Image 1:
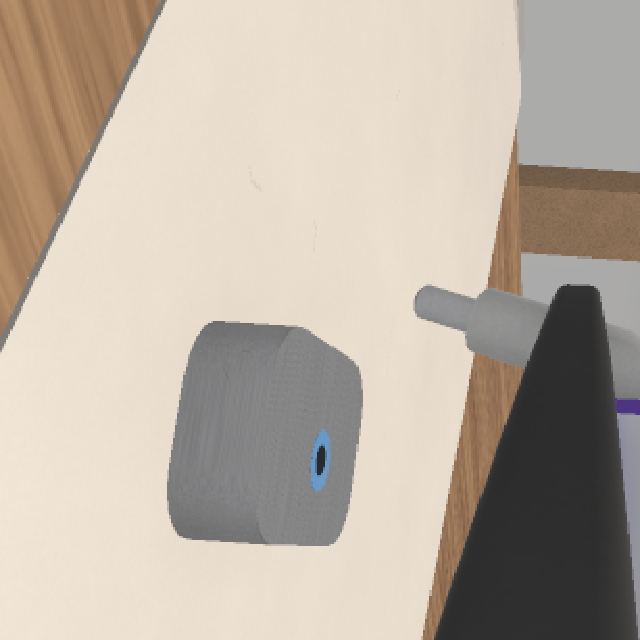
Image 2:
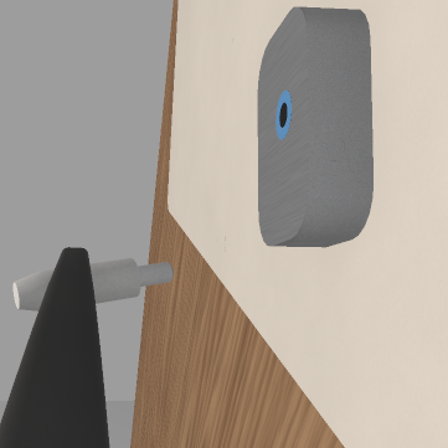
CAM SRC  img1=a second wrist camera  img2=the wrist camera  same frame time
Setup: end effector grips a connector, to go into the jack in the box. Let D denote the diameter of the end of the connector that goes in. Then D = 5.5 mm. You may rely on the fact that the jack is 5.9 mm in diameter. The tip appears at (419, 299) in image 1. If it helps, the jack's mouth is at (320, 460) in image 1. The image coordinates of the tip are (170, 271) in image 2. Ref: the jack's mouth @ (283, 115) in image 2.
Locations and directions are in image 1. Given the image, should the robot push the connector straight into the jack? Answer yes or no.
No. Swing the connector's back end 14° up in the image and 12° away from the camera, pivoting on its tip. Shift the connector 28.5 mm down in the image and 32.3 mm away from the camera. Then guide it straight in.

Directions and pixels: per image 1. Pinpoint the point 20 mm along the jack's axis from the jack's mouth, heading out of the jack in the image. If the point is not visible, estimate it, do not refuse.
(427, 468)

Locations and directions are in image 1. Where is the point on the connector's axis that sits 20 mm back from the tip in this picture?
(534, 336)

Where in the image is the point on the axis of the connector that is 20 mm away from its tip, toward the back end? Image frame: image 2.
(100, 282)

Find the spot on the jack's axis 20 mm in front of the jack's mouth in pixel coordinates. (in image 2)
(200, 112)

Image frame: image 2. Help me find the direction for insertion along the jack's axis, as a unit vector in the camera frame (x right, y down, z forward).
[1.00, 0.01, 0.07]

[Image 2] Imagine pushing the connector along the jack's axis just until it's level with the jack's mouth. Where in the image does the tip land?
(256, 272)

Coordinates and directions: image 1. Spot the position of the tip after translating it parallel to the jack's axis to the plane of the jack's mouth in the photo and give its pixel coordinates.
(271, 289)
